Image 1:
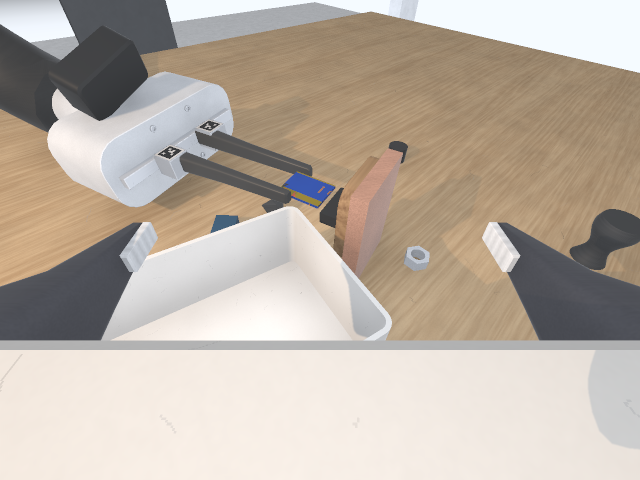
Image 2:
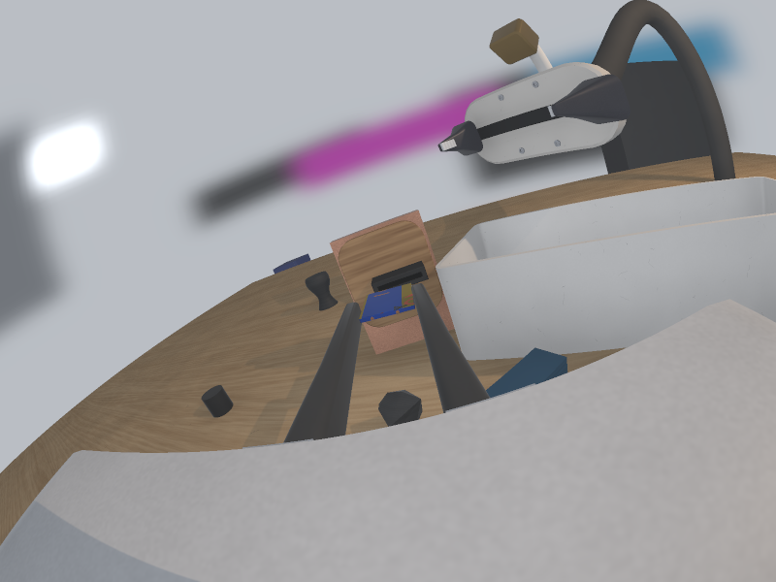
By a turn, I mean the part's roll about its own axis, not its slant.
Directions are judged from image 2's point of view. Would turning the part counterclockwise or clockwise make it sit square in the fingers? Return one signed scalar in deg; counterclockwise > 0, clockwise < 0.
0

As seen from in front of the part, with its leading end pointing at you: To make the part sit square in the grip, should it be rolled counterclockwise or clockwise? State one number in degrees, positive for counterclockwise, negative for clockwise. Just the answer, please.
0
